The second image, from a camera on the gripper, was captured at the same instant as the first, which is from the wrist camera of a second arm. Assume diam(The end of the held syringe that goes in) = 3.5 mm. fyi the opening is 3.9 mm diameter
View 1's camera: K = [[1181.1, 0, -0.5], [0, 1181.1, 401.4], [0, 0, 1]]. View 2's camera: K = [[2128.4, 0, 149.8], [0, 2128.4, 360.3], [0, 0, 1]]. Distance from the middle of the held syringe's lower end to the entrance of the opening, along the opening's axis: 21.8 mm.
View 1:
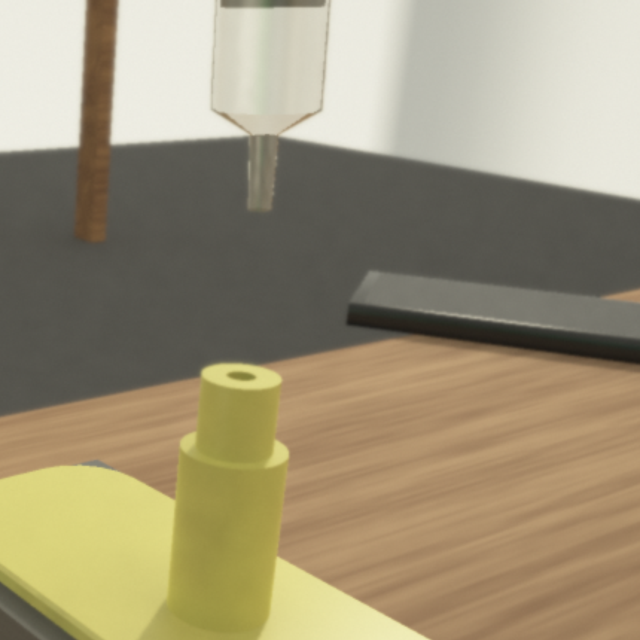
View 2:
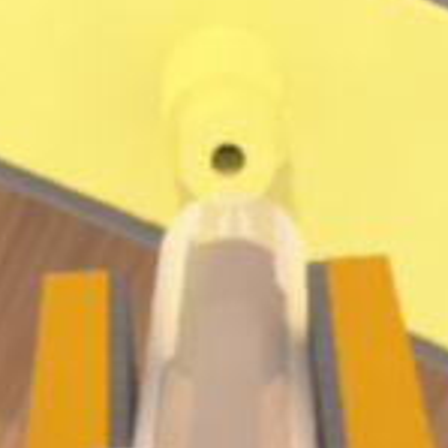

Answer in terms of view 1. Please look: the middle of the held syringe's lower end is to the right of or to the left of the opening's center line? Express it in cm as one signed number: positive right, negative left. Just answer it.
+0.01

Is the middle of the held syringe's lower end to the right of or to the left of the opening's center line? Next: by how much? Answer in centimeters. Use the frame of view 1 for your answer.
0.01 cm right

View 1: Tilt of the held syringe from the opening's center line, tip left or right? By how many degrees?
2° right

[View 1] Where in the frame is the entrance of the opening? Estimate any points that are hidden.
(241, 376)

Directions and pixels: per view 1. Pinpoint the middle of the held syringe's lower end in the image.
(259, 209)

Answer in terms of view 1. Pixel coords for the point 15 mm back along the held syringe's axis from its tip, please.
(267, 85)

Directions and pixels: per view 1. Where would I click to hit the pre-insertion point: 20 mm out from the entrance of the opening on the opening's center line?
(256, 224)

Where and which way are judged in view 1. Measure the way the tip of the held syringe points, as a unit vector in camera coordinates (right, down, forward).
[0.01, 0.95, 0.33]

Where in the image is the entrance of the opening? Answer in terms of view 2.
(228, 160)

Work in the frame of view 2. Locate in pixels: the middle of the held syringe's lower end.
(234, 220)

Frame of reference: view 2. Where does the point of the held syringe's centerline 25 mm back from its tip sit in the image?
(230, 308)

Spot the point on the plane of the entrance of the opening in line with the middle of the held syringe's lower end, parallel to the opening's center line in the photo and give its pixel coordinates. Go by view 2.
(229, 159)

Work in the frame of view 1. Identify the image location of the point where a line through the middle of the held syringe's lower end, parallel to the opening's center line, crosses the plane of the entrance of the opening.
(242, 376)
